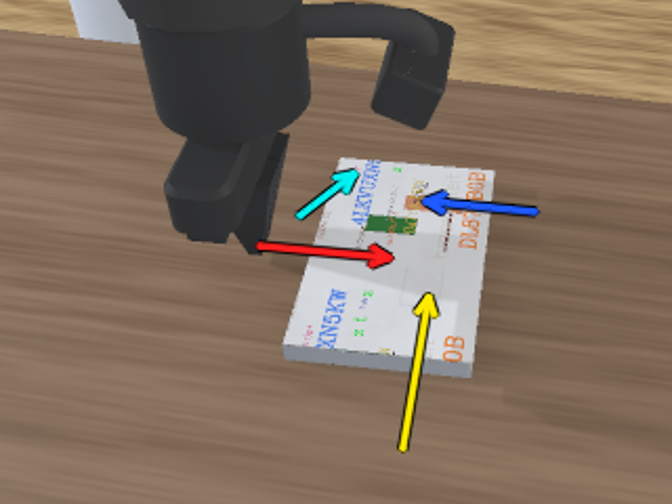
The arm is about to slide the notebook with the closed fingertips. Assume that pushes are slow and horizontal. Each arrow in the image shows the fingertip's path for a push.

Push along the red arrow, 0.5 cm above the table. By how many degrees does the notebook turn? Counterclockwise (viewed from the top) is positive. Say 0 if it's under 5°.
0

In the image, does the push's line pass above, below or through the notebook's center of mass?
Through it
